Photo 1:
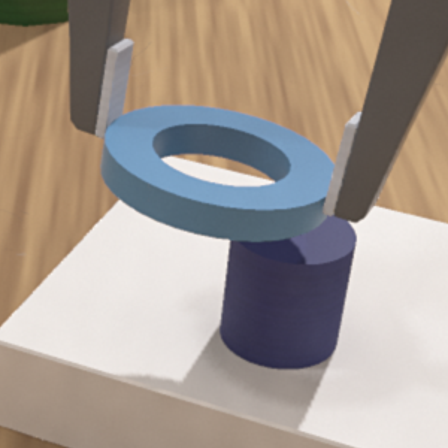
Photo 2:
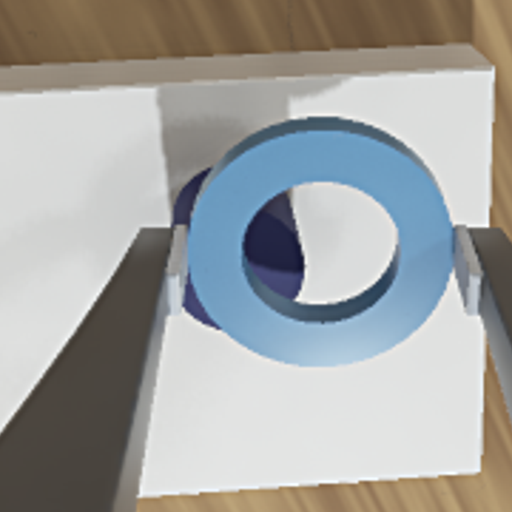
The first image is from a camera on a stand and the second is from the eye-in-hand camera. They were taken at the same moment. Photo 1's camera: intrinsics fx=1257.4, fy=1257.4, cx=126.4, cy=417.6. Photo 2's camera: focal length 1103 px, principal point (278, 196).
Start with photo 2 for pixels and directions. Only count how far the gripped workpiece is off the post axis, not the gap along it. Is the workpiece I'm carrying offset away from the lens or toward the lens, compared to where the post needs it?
It's offset toward the lens.
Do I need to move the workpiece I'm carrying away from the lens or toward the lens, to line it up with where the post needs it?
I need to move it away from the lens.
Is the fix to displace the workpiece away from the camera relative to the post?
Yes
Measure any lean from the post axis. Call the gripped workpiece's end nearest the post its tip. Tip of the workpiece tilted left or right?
Right
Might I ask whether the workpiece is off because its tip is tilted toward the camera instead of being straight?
Yes
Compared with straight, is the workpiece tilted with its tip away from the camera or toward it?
It's tilted with its tip toward the camera.
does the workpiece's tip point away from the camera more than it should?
no
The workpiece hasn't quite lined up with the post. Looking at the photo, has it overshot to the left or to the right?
It has overshot to the right.
